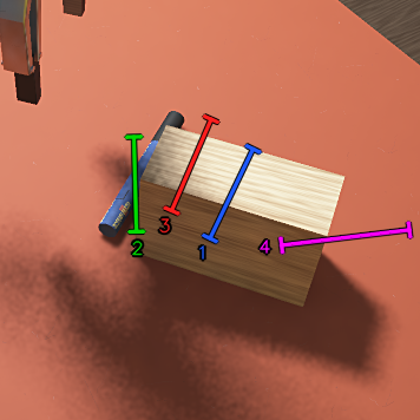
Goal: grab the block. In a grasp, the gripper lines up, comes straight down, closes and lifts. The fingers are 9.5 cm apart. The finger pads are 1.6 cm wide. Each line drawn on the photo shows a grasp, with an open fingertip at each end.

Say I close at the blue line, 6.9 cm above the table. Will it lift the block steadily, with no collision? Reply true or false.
true
